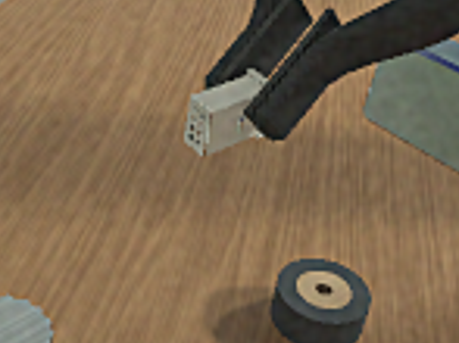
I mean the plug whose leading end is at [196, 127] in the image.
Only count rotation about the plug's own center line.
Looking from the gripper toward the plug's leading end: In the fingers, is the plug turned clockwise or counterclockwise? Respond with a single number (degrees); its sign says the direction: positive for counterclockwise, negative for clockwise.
+5
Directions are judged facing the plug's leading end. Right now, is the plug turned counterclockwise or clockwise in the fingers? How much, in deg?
Clockwise, 5°
